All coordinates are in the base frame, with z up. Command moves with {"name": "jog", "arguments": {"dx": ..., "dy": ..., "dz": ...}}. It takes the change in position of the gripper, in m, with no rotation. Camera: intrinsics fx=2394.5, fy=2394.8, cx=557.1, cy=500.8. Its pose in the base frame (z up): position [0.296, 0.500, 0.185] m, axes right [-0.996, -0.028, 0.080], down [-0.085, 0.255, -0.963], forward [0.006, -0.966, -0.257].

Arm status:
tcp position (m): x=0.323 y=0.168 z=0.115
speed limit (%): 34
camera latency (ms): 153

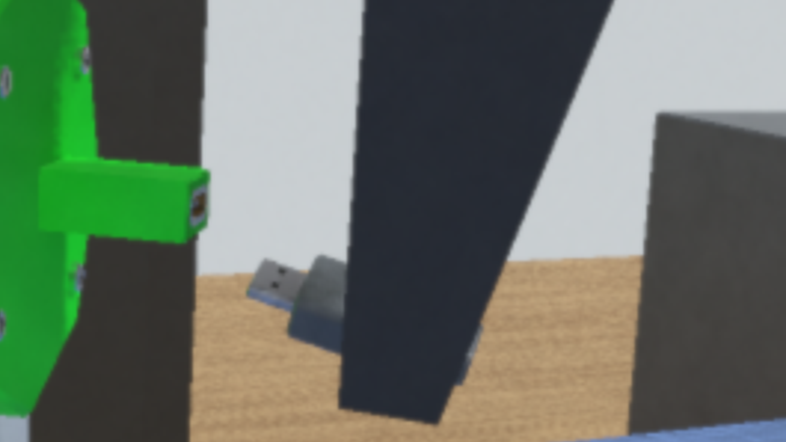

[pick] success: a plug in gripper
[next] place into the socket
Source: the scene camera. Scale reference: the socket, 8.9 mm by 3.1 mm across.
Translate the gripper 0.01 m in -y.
{"name": "jog", "arguments": {"dx": 0.000, "dy": -0.010, "dz": 0.000}}
